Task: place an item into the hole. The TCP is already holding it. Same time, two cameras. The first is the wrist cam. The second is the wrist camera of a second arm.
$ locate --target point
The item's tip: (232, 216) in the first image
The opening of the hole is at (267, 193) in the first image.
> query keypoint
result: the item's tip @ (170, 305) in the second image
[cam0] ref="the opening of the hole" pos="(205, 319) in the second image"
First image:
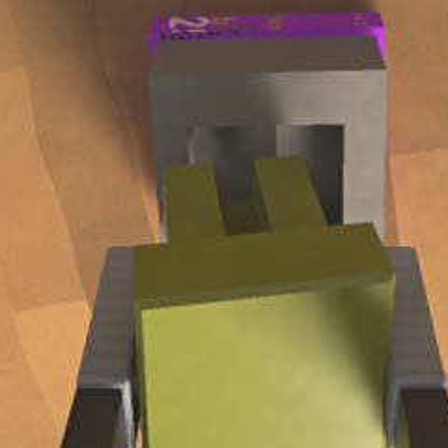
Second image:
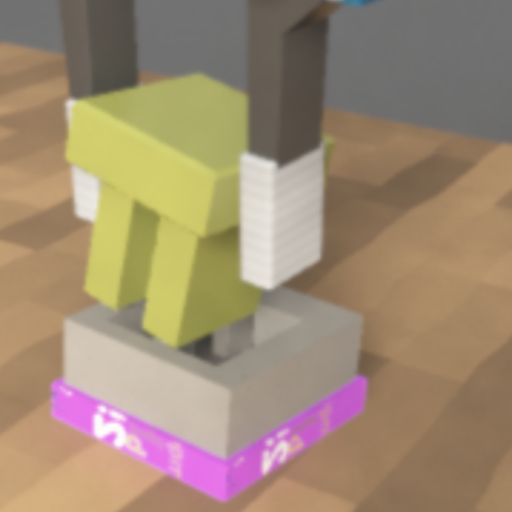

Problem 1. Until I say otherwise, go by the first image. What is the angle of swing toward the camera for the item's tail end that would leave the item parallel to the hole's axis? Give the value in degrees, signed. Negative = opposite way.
-1

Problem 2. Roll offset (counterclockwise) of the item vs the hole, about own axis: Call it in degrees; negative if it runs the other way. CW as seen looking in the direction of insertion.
-2

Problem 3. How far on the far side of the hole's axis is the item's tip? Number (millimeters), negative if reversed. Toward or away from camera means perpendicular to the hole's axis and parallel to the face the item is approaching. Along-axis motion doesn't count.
3.9

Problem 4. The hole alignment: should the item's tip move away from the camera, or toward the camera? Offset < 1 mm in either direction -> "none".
toward

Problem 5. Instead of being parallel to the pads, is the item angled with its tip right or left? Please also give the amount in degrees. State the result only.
left, 9°
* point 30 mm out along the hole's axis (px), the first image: (267, 306)
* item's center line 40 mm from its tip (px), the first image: (265, 382)
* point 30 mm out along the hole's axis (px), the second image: (213, 183)
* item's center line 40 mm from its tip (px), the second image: (204, 129)
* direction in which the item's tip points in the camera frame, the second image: [-0.17, 0.83, 0.53]
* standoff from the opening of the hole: 2.2 mm
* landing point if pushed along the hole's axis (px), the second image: (170, 315)
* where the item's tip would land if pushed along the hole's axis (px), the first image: (232, 209)

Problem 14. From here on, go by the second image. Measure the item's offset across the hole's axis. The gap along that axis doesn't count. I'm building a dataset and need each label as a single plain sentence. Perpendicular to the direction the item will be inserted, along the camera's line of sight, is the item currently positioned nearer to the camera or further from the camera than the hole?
It is positioned further from the camera.

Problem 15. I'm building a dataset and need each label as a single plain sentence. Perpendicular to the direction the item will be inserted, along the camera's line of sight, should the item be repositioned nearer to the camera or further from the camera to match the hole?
It should be repositioned nearer to the camera.
